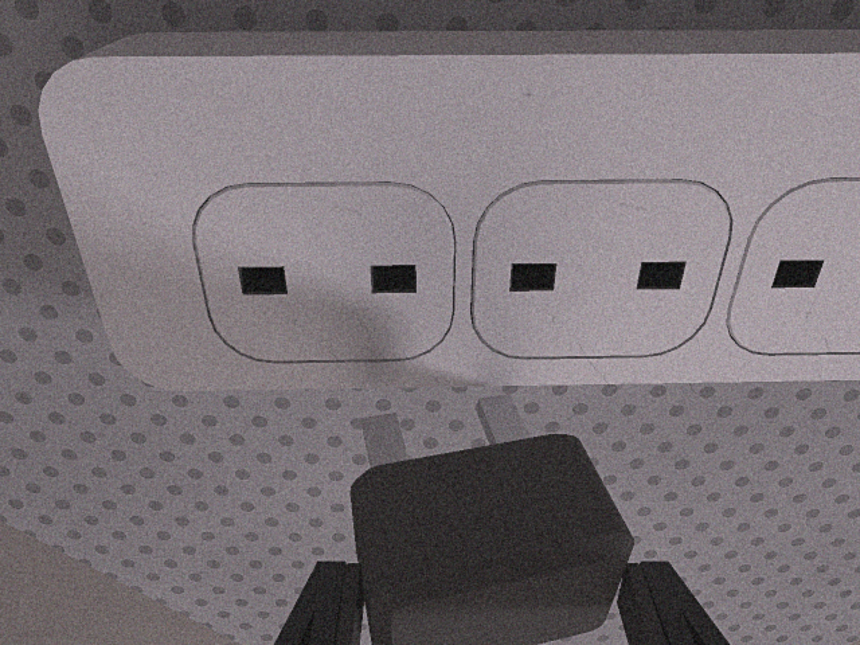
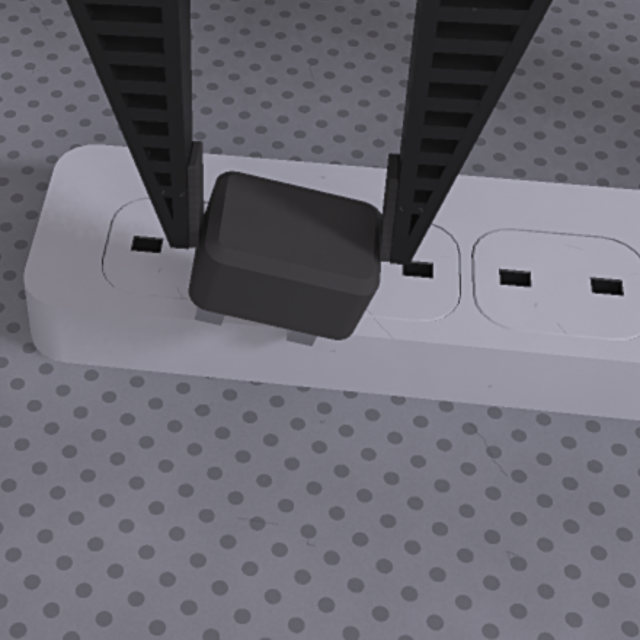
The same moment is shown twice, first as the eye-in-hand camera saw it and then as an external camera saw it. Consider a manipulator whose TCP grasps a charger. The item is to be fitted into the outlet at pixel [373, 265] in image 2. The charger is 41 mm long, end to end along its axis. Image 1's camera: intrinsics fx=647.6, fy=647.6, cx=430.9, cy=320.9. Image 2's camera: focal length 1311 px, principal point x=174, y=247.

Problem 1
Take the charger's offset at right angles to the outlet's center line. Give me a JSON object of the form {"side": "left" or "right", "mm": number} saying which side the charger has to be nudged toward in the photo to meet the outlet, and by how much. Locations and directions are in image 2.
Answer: {"side": "right", "mm": 27}
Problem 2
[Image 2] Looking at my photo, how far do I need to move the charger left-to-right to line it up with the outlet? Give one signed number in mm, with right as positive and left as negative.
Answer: +27 mm
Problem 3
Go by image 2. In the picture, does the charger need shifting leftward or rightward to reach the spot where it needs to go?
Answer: It needs shifting rightward.
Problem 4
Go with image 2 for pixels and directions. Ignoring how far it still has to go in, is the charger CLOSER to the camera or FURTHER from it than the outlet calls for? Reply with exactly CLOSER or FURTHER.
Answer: CLOSER
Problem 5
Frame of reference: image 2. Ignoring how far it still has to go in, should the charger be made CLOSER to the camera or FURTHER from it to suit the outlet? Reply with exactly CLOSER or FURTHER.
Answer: FURTHER
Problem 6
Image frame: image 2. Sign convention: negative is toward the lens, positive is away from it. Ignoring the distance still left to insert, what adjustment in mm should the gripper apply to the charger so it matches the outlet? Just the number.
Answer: 27
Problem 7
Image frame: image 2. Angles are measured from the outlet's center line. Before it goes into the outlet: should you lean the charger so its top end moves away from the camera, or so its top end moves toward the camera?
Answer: away
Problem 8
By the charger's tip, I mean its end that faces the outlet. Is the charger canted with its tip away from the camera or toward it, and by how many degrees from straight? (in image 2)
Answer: Tip away from the camera, 6°
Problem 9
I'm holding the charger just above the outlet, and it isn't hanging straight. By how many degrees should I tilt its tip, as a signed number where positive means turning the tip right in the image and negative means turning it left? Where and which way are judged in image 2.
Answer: 12°
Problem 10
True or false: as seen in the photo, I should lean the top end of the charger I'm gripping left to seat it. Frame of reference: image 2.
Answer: True
